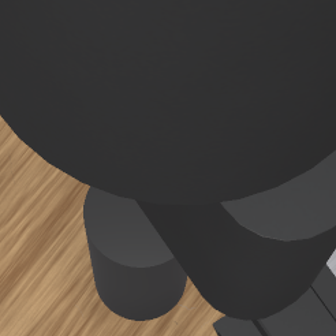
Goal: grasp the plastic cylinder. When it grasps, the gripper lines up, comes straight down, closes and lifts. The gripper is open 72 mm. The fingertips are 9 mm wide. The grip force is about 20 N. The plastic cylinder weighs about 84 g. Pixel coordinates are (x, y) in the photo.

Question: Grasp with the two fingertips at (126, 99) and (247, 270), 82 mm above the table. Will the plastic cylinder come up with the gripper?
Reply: No
